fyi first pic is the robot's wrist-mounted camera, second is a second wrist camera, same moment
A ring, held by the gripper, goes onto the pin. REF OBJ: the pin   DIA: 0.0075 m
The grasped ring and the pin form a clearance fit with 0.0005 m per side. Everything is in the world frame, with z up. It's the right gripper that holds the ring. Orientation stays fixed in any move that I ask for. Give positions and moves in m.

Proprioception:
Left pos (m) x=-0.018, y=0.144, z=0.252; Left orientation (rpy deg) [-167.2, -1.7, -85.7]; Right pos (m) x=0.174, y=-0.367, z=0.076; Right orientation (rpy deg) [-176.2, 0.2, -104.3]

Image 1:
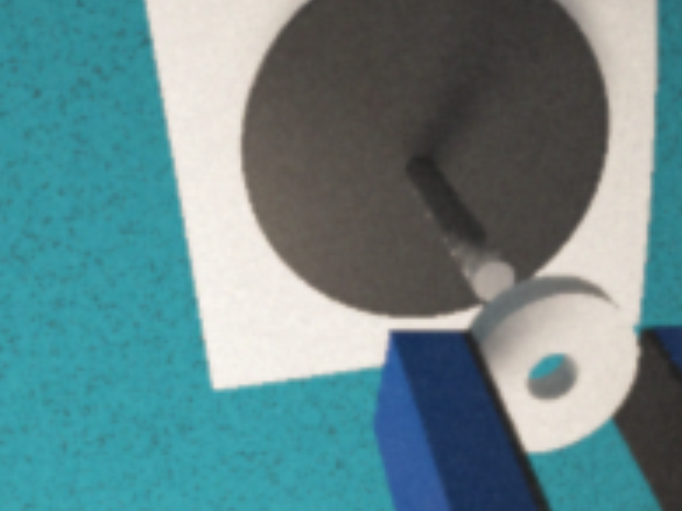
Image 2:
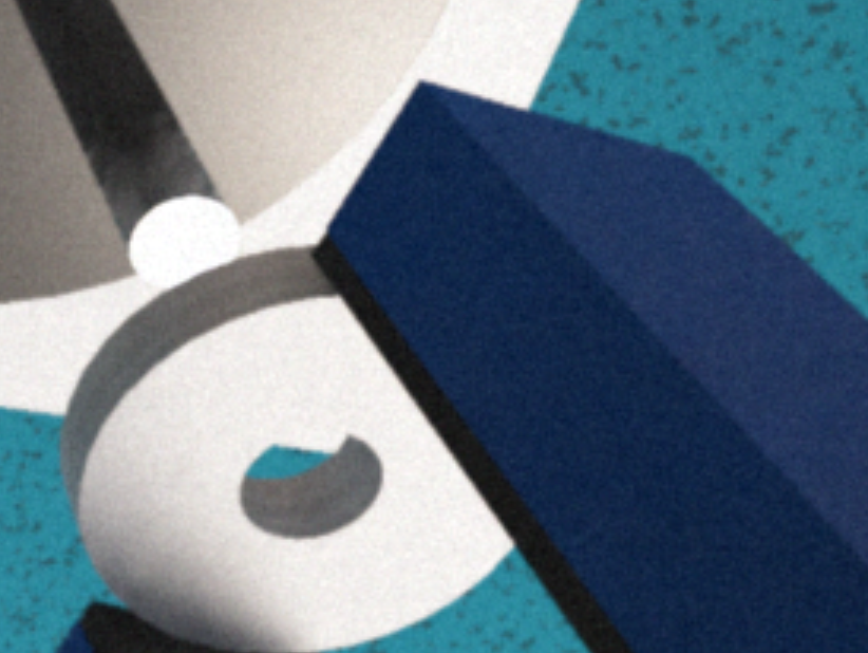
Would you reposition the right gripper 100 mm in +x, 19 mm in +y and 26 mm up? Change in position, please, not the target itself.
x=0.100, y=0.019, z=0.026
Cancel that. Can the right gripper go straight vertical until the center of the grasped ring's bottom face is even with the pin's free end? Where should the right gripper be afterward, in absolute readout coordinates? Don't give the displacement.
x=0.174, y=-0.367, z=0.053
